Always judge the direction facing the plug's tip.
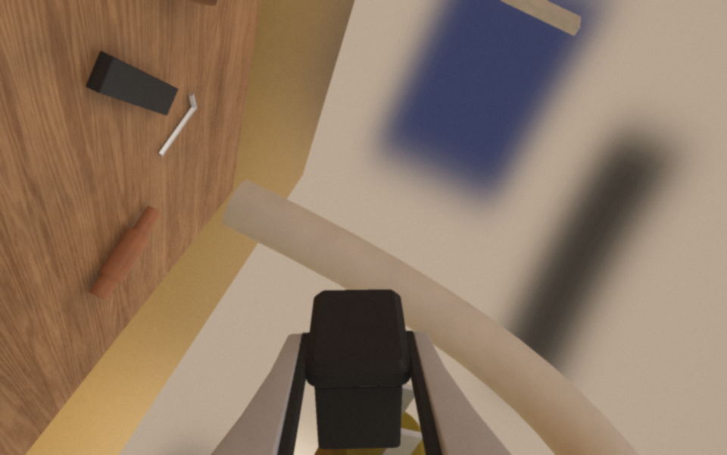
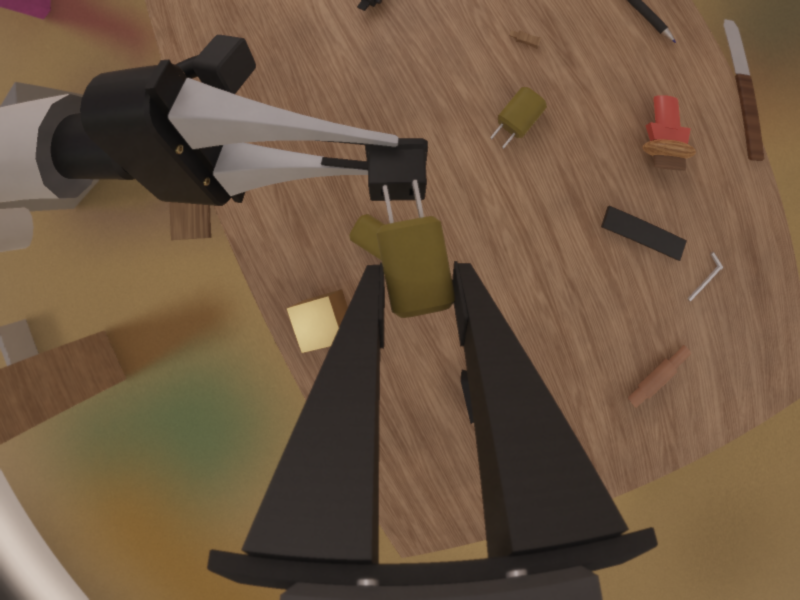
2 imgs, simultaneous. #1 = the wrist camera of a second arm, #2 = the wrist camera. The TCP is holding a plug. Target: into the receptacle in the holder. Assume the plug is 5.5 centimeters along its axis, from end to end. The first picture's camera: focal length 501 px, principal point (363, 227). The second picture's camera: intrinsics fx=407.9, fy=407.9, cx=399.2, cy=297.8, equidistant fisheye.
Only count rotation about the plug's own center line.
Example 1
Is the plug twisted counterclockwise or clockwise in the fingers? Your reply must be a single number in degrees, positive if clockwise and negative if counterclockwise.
-2

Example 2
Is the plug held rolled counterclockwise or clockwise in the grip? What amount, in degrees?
2° counterclockwise
